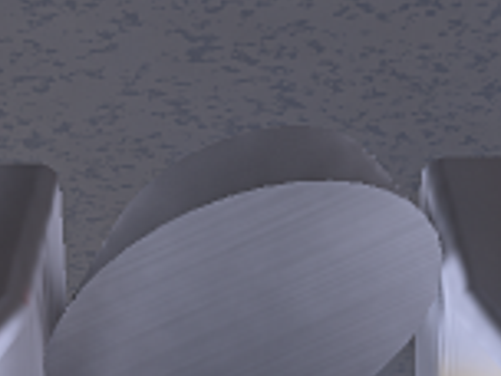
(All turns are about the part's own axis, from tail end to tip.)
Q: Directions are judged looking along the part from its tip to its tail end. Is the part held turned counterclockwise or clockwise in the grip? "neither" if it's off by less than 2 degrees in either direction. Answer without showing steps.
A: clockwise
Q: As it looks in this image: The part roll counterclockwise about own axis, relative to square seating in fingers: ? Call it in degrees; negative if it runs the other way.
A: 23
